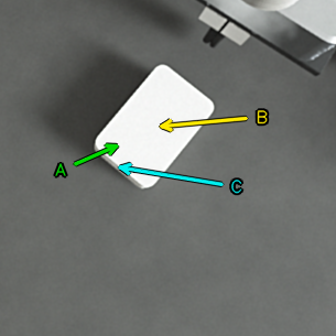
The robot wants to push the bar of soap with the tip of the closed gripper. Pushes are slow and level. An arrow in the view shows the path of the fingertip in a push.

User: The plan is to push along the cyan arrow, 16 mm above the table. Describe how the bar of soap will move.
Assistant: It slides, and turns clockwise by about 35° (seen from above).
